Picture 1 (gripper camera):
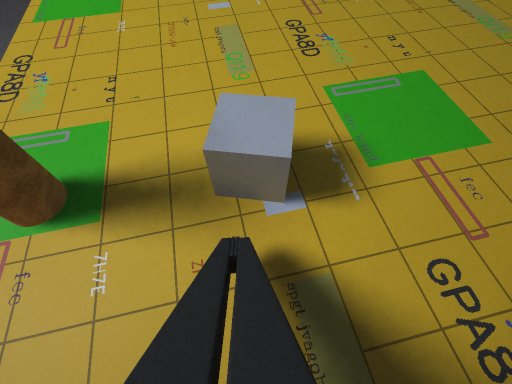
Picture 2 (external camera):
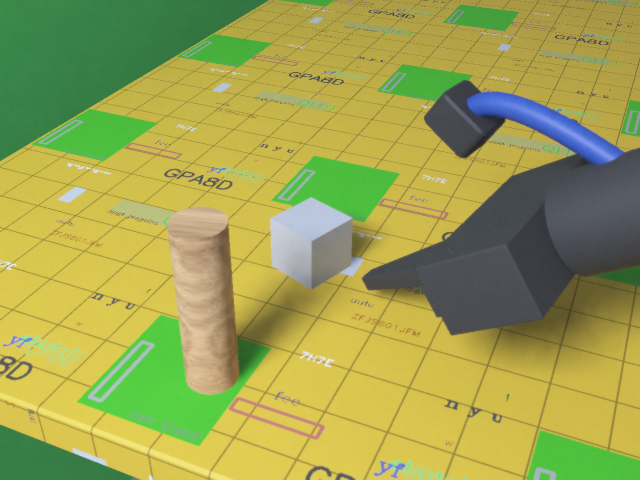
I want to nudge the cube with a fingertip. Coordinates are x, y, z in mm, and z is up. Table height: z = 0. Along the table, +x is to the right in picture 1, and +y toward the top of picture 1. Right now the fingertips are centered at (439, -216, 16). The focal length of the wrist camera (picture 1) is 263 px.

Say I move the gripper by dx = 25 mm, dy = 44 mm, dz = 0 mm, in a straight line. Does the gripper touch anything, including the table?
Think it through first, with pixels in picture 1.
Path of the gripper's tip: (236, 245) to (284, 169)
Height above the table: 16 mm to 16 mm
After 35 mm, a finger hits the cube at (273, 182).
Answer: Yes

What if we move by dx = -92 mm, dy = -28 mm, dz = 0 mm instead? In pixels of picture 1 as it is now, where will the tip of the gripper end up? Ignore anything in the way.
(15, 308)
